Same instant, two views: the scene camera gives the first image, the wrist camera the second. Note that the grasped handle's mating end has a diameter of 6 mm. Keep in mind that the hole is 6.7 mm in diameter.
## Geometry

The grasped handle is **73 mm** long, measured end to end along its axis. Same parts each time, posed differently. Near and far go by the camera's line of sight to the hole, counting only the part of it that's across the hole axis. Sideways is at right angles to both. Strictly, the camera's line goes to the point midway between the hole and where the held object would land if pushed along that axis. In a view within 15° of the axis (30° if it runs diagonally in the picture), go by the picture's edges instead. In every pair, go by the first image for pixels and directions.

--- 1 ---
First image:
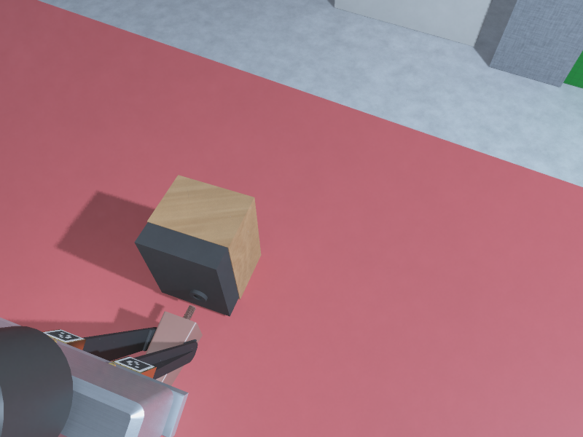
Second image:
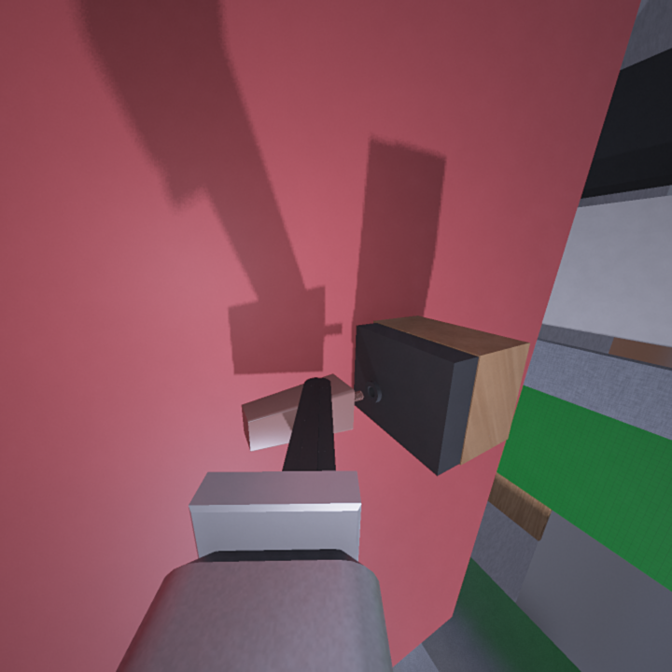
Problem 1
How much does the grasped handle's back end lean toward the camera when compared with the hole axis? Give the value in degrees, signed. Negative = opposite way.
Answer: 0
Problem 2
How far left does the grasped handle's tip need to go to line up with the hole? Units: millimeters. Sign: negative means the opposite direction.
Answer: 0.0
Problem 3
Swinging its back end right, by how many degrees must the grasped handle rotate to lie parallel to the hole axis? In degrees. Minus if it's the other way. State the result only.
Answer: 0
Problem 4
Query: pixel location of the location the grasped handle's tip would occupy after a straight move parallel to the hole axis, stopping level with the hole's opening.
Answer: [197, 297]

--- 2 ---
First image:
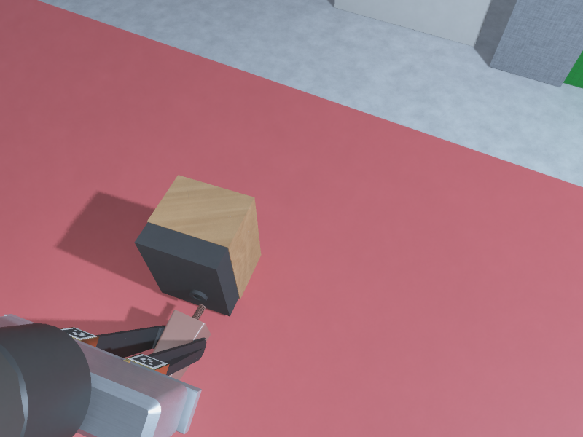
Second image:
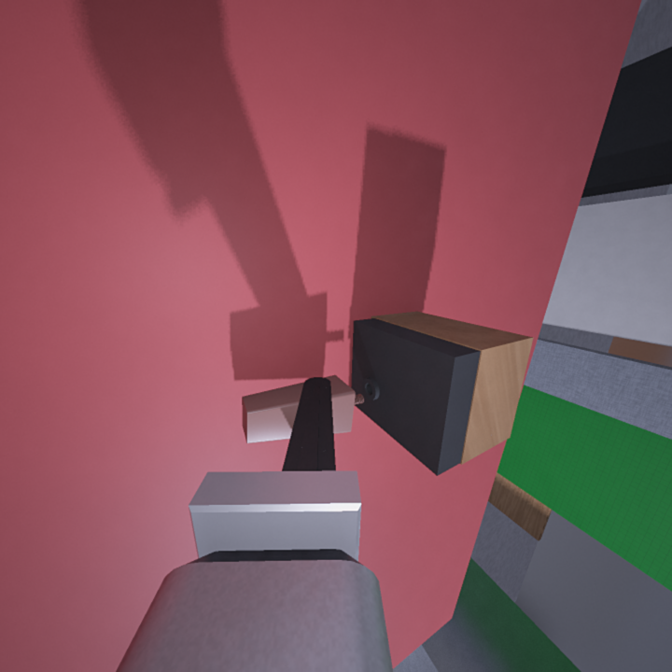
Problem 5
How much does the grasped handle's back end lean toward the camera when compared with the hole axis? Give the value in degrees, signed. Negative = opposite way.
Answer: -4
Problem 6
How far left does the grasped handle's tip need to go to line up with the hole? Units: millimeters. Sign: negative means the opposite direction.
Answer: 6.5
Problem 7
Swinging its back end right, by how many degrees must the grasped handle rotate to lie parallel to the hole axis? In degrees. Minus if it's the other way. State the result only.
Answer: 3
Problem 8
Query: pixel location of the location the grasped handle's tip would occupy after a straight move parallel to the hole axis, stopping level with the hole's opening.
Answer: [205, 301]
